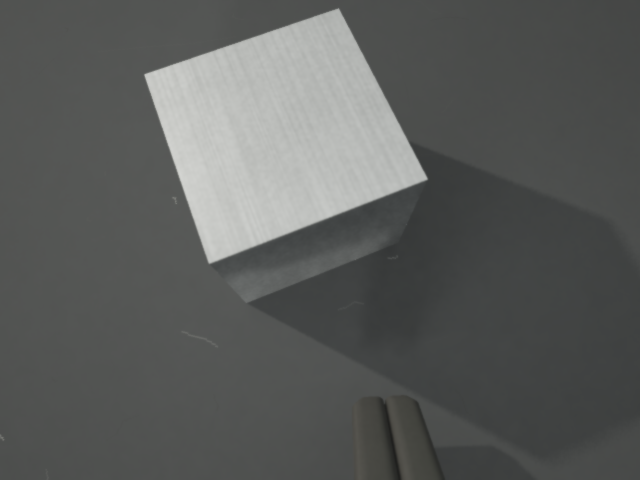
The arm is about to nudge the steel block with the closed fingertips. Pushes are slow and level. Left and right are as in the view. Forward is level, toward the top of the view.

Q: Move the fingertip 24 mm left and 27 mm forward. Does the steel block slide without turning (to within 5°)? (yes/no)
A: no

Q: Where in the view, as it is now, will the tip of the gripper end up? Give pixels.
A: [258, 262]

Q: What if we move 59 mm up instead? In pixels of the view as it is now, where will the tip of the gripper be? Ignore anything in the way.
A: [484, 430]

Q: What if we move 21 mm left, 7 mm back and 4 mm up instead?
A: [267, 445]
